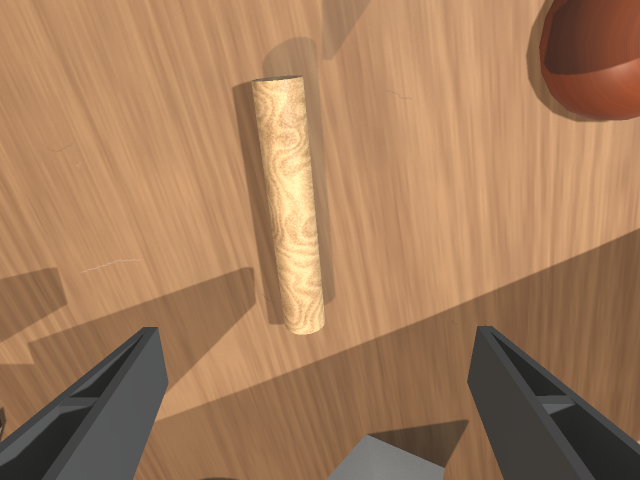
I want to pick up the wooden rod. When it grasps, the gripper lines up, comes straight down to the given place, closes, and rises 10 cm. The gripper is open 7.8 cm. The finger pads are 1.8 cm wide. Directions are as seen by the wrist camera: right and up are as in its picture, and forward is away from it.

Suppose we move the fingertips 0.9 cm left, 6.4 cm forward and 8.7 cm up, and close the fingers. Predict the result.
It's held firmly, and lifts cleanly.

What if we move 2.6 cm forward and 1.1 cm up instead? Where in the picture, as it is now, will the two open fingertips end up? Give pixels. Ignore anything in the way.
[193, 298] and [443, 297]

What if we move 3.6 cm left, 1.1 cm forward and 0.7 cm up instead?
[47, 321] and [327, 320]

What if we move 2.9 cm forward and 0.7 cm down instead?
[196, 353] and [440, 352]

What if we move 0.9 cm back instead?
[150, 365] and [485, 364]

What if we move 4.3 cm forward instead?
[207, 323] and [429, 322]

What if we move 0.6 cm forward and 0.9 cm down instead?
[172, 383] and [463, 382]

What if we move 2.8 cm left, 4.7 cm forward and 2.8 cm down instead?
[131, 397] and [348, 396]
